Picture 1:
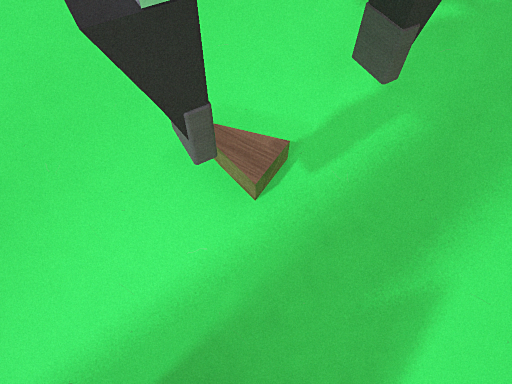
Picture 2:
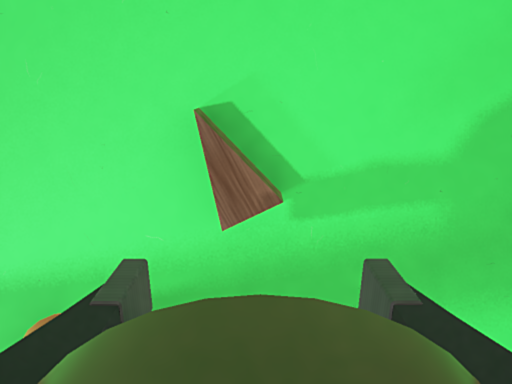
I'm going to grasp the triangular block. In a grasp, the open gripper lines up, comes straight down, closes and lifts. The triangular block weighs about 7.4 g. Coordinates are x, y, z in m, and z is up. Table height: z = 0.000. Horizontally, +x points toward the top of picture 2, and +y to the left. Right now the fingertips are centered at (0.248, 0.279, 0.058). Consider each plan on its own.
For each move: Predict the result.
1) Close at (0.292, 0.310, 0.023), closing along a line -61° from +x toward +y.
The fingers miss it, and close on air.
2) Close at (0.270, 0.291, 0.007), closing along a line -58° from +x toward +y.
It's held firmly, and lifts cleanly.
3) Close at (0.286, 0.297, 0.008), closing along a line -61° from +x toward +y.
It's held firmly, and lifts cleanly.
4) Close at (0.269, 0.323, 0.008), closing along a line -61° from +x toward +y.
A finger hits the triangular block on the way in.
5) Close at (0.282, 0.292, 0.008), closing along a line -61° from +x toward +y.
It's held firmly, and lifts cleanly.
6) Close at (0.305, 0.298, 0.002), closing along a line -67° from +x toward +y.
It's held firmly, and lifts cleanly.
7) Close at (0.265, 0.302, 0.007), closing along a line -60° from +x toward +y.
It's held firmly, and lifts cleanly.
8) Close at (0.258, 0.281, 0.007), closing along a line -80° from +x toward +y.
It's held firmly, and lifts cleanly.
